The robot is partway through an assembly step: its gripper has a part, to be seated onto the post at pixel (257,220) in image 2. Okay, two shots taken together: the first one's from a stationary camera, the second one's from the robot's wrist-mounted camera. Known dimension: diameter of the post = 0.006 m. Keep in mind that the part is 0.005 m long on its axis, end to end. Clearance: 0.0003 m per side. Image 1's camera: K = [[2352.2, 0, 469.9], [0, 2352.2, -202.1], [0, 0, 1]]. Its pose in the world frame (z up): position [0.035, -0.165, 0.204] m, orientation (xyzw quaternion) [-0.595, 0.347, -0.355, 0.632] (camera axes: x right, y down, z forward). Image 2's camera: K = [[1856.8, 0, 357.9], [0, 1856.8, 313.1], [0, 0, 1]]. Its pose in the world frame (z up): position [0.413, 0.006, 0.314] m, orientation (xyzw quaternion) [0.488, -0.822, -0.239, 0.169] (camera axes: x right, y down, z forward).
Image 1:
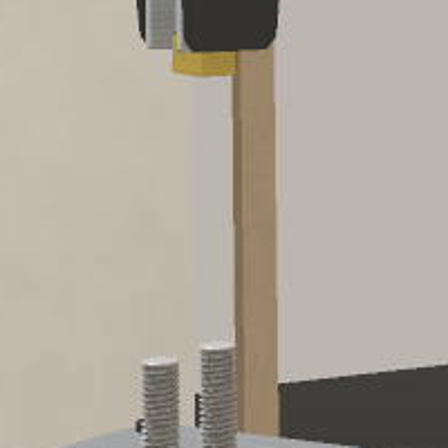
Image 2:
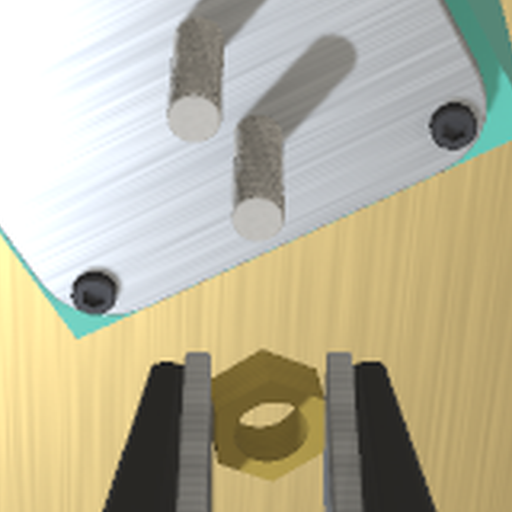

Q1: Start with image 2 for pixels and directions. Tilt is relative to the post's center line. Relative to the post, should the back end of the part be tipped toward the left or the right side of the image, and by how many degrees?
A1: Toward the left side, 8 degrees

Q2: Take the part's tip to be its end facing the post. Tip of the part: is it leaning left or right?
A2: Left.

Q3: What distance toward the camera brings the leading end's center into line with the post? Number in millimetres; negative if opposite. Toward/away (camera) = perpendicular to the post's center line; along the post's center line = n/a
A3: -7.6

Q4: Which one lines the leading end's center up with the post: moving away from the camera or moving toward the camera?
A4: Away

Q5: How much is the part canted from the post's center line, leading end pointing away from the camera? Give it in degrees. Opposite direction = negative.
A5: 0

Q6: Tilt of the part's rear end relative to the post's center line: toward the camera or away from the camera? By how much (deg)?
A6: 0 deg
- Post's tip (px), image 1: [160, 360]
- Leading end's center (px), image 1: [204, 70]
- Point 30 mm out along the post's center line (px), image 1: [158, 160]
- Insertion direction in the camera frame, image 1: [0.02, 1.00, -0.05]
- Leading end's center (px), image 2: [262, 397]
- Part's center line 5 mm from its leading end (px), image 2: [271, 431]
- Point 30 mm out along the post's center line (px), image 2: [258, 379]
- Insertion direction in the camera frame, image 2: [-0.05, -0.56, 0.83]
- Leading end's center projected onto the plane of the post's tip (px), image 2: [261, 160]
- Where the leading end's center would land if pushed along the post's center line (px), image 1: [207, 355]
